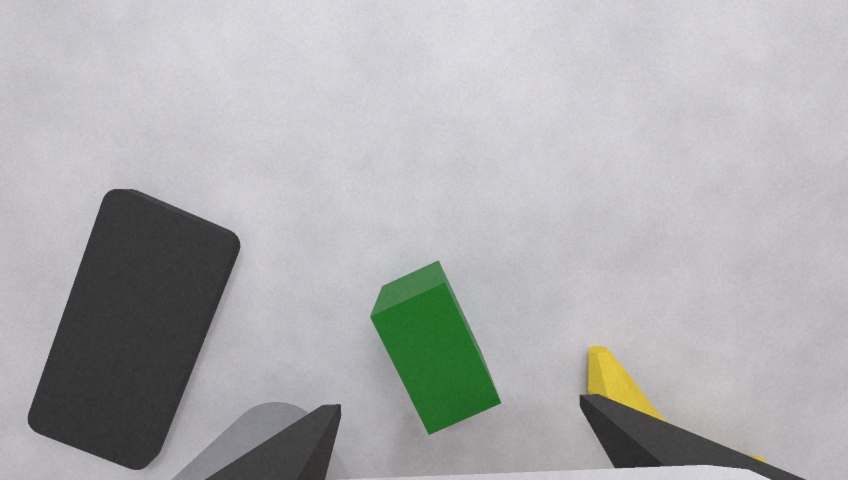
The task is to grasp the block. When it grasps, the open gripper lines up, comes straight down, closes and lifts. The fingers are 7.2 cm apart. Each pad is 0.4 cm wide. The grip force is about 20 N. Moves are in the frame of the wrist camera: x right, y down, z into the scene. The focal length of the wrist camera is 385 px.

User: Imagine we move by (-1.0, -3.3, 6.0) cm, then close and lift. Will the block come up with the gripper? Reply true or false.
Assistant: false

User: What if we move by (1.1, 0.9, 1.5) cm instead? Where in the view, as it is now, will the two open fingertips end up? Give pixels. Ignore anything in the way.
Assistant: (383, 418) and (595, 410)

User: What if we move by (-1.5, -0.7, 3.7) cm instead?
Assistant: (323, 350) and (504, 343)

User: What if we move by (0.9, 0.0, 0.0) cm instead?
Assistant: (372, 409) and (610, 400)

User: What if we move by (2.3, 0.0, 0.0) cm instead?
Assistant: (417, 409) and (655, 400)

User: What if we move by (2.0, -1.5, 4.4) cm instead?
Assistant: (411, 326) and (583, 320)
